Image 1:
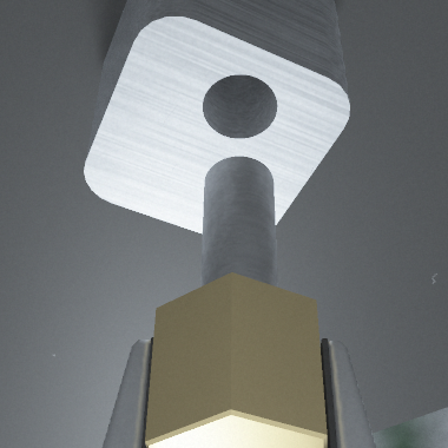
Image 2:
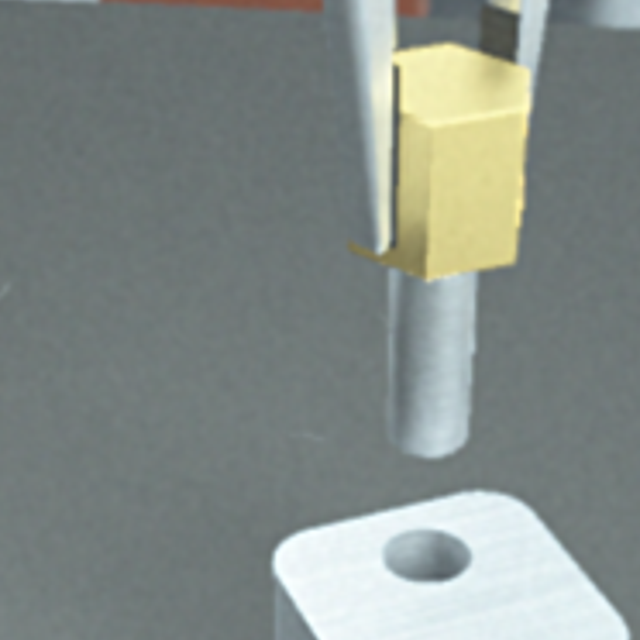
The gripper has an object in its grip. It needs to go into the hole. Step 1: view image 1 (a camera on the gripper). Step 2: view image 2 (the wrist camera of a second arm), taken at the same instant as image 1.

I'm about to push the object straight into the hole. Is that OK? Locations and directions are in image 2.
Yes. It's lined up and straight, so slide it straight in.
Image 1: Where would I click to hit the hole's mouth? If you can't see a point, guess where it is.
[239, 107]
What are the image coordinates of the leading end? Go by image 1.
[239, 180]
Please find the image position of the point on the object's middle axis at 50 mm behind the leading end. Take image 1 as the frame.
[239, 396]
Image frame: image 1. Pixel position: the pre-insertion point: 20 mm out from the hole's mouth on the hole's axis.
[240, 169]
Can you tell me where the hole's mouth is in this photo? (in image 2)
[426, 555]
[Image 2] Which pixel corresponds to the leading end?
[427, 438]
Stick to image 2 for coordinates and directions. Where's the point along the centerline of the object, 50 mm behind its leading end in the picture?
[438, 158]
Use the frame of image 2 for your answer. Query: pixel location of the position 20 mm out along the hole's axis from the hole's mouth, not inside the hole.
[430, 458]
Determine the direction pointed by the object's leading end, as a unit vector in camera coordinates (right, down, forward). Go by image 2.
[-0.02, 0.81, 0.59]
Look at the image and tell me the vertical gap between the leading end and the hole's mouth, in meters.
0.0239 m
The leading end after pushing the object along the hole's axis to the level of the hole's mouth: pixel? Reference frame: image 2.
[422, 554]
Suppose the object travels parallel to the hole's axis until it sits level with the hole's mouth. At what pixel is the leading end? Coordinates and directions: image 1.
[239, 104]
